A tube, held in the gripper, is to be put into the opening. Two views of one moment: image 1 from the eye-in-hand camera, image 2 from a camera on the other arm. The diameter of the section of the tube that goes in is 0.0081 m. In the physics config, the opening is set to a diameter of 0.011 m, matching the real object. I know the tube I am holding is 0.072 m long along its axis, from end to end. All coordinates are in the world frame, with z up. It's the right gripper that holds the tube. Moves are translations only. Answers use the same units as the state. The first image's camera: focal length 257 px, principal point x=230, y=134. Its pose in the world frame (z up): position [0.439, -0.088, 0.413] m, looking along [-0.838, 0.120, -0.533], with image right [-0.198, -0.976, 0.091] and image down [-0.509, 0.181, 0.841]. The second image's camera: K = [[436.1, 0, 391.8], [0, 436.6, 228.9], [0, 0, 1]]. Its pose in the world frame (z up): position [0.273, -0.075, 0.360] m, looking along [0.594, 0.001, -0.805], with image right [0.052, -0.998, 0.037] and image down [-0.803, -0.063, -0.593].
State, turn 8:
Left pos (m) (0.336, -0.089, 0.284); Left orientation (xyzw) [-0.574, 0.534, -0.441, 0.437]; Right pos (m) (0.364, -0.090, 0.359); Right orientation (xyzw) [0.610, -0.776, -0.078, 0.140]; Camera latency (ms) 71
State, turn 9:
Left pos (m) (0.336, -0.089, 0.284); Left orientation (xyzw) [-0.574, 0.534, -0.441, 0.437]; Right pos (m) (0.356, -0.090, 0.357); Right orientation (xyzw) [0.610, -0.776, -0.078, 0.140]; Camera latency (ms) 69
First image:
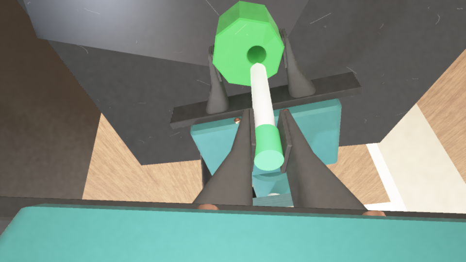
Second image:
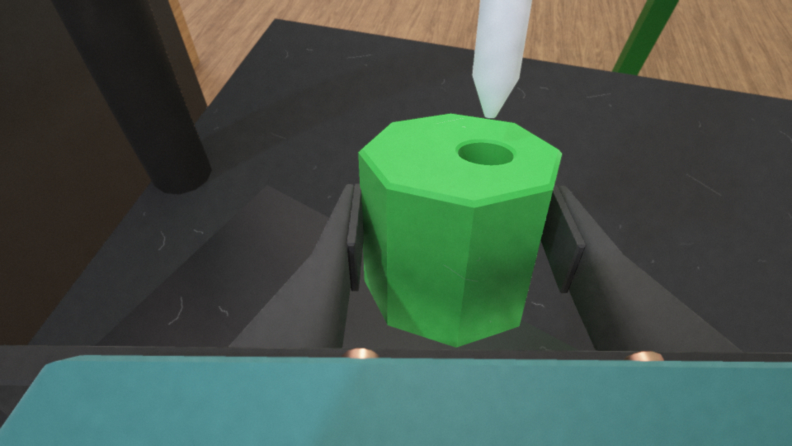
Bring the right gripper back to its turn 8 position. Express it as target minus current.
(0.008, 0.000, 0.002)

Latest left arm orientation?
[-0.574, 0.534, -0.441, 0.437]
